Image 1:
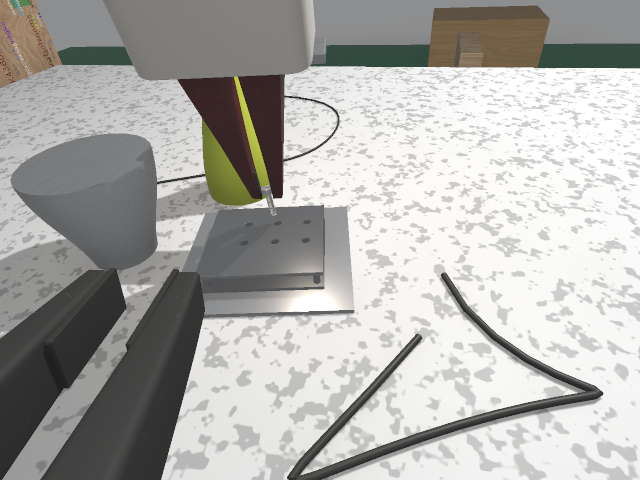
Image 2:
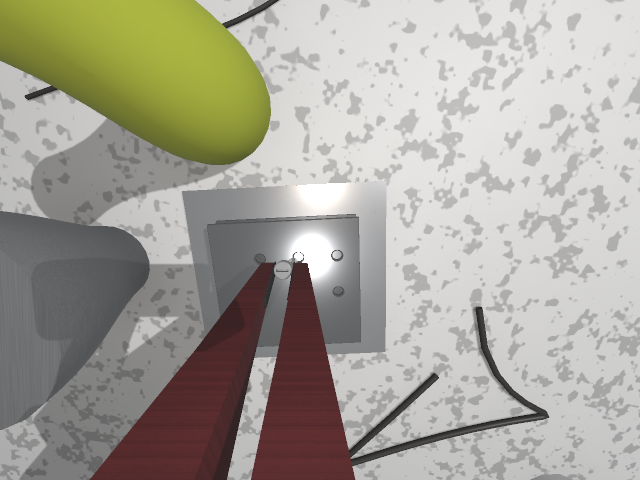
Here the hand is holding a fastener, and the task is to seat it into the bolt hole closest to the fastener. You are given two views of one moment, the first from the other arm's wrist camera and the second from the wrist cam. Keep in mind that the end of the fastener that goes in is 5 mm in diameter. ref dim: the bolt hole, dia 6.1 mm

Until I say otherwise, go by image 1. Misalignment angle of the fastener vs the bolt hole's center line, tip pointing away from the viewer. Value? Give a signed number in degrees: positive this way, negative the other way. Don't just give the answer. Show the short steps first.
Tip at (273, 214)
20 mm back along its center line: (267, 192)
If it were straight, that would be at (270, 194)
The difference has a component of 1.9 px away from the viewer
At about 0.65 px/mm, that's 1.9 / 0.65 = 2.9 mm
Its rear end leans asin(2.9 / 20) = 8° that way, so its tip points toward the viewer
So: -8

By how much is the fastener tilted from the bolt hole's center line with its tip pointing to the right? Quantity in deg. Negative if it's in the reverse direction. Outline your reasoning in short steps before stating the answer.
Tip at (273, 214)
20 mm back along its center line: (267, 192)
If it were straight, that would be at (270, 194)
The difference has a component of 2.4 px to the left
At about 1.26 px/mm, that's 2.4 / 1.26 = 1.9 mm
Its rear end leans asin(1.9 / 20) = 5° that way, so its tip points to the right
So: +5
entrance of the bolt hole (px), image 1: (277, 222)
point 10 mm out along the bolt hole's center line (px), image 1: (276, 212)
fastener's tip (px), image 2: (293, 261)
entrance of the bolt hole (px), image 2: (298, 257)
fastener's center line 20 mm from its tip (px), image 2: (284, 268)
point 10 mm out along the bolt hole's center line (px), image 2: (296, 262)
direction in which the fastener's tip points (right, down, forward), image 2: [0.13, -0.10, 0.99]
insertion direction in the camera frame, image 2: [0.00, -0.21, 0.98]
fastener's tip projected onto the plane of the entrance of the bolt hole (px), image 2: (294, 257)
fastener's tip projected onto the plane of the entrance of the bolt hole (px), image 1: (274, 222)
